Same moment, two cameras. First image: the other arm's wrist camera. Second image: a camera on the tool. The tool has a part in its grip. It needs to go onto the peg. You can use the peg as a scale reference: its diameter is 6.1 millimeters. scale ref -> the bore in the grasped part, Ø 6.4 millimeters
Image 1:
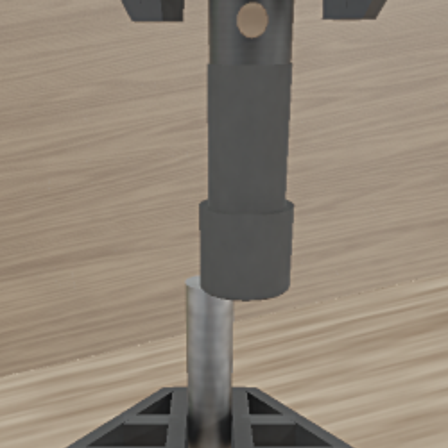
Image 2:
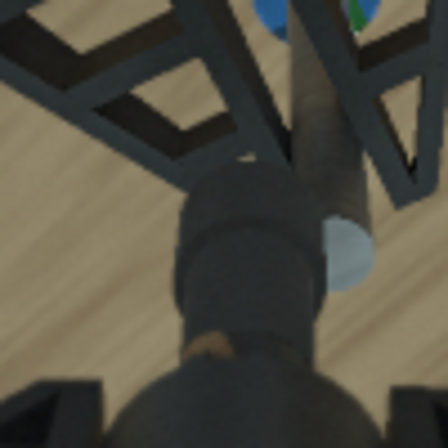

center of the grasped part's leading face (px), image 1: (244, 286)
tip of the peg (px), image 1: (209, 281)
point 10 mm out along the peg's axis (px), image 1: (209, 199)
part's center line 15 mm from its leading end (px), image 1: (247, 151)
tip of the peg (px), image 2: (333, 255)
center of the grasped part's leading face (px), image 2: (251, 226)
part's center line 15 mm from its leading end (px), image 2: (248, 326)
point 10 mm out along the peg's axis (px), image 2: (337, 322)
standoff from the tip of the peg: 1 mm
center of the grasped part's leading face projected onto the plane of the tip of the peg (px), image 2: (251, 220)
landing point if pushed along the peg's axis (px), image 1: (244, 295)
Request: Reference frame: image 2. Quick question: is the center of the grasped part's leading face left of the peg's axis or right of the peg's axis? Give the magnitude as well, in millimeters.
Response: 6 mm left
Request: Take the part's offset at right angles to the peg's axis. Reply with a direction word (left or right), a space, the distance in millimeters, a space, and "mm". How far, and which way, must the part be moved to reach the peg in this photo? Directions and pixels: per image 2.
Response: right 6 mm
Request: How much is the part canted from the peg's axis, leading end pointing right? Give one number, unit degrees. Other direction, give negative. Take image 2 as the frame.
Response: 0
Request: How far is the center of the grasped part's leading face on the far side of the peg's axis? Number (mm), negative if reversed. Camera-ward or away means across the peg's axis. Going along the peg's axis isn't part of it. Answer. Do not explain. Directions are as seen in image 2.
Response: -3
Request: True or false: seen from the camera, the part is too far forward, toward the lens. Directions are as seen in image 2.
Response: True
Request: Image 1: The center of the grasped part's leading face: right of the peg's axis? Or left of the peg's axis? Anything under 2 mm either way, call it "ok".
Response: right
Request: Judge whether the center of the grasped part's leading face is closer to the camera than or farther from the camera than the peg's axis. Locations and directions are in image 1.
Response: closer
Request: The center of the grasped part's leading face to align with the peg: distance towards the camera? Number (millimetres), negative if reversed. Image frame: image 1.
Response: -5
